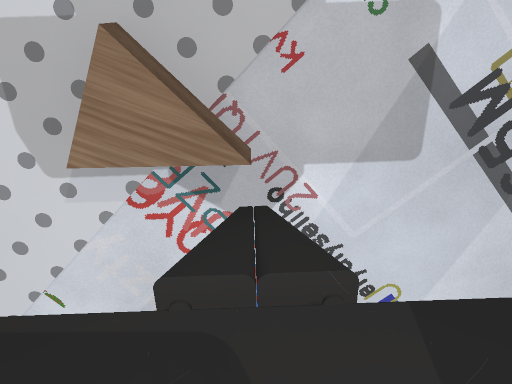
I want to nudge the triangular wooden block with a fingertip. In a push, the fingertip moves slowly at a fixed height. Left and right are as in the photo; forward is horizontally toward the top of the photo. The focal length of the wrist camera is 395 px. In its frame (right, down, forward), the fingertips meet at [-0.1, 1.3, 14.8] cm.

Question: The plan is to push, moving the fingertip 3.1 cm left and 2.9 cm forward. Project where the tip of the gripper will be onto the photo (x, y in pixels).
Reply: [163, 151]

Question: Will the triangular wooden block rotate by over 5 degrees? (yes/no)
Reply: no
